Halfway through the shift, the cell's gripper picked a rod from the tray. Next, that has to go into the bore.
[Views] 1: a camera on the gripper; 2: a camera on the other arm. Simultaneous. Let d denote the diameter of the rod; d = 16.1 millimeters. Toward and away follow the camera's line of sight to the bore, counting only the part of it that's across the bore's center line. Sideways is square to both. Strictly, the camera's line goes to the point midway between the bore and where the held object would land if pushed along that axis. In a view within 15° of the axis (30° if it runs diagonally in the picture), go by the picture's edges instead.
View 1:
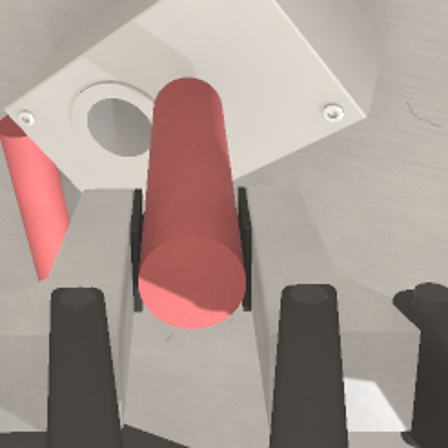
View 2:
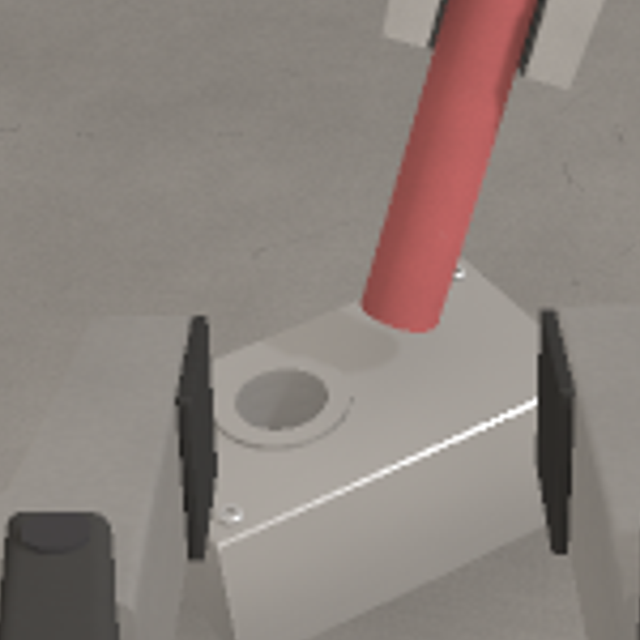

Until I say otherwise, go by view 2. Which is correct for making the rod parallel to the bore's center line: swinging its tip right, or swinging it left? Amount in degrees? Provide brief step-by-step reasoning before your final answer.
Tip at [399, 312]
50 mm back along its center line: [468, 81]
If it were straight, that would be at [378, 97]
The difference has a component of 94.4 px right
At about 5.33 px/mm, that's 94.4 / 5.33 = 17.7 mm
Its tail end leans asin(17.7 / 50) = 21° that way, so its tip points left
=> Right, 21 degrees
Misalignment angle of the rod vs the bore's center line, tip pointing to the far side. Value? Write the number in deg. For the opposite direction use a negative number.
-11
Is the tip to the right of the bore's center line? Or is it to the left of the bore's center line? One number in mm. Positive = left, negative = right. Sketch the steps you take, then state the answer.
Tip at [399, 312], bore at [281, 399]
Gap along the axis ≈ 10.1 mm
Pushed straight in, it lands at [403, 351]
Its miss has a component of 126.7 px right
Scale that way ≈ 4.96 px/mm
Offset = 126.7 / 4.96 = 25.5 mm
=> -25.5
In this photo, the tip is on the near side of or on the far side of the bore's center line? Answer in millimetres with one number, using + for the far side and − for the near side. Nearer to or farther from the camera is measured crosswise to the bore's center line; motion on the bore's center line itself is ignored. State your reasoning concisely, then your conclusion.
View 2: tip at [399, 312], bore at [281, 399]
View 1: tip at [187, 110], bore at [120, 128]
Let g be the gap along the axis, d the offset away from view 2's camera, and s the offset to the right in view 2
s ≈ 25.5 mm
In view 2 it looks 13.5 mm out along the axis: 0.77 g + 0.64 d - 0.03 s = 13.5
In view 1 it looks -11.9 mm out along the axis: 0.67 g - 0.53 d - 0.52 s = -11.9
Solving: g = 10.1 mm, d = 10.2 mm
=> 10.2
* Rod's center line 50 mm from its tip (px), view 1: [190, 205]
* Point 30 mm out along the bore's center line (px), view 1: [75, 200]
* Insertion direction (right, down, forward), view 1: [0.34, -0.58, 0.74]
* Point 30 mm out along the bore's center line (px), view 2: [263, 278]
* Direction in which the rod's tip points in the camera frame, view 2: [-0.23, 0.89, 0.38]
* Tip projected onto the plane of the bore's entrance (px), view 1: [200, 87]
